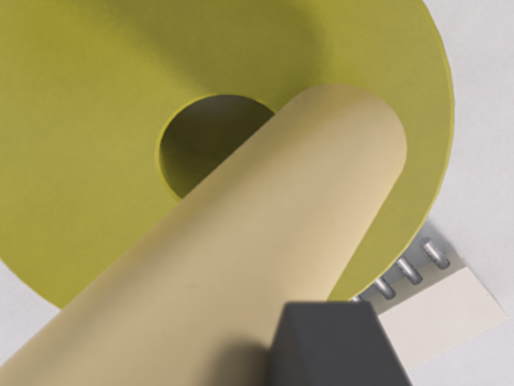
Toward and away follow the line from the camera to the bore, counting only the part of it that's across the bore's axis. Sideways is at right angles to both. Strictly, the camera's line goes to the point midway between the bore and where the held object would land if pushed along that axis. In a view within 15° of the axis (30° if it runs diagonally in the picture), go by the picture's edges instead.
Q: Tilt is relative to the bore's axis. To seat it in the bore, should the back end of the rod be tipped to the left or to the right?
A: right

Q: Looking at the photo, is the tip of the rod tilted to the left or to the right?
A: To the right.

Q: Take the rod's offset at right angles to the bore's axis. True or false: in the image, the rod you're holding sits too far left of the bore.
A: False

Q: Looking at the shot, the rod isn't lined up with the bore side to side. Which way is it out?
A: Right

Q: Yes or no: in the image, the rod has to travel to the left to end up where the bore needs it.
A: Yes

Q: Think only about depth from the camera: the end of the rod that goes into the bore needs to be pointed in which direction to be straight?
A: Toward the camera

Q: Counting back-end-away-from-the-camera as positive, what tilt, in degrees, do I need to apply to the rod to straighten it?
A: 10 degrees

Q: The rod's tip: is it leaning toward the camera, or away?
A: away
